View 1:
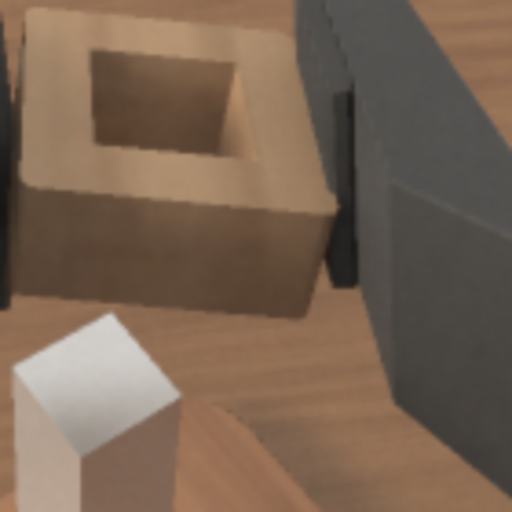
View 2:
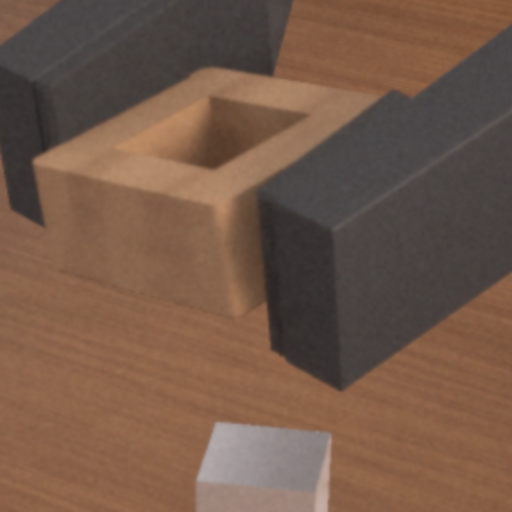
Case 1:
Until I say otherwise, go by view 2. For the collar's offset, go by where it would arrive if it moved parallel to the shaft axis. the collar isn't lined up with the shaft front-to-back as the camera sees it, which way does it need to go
forward, toward the camera
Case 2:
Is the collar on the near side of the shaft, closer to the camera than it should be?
No
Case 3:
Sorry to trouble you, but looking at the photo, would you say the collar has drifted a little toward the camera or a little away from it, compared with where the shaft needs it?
away
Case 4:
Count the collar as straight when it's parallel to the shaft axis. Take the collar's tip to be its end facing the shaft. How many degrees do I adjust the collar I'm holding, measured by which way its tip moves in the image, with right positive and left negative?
-9°
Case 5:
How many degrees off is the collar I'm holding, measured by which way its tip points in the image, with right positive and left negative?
9°
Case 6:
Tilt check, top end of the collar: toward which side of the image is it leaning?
Left
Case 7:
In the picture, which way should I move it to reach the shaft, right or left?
right
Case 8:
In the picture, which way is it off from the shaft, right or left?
left
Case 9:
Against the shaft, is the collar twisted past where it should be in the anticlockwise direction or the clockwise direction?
clockwise
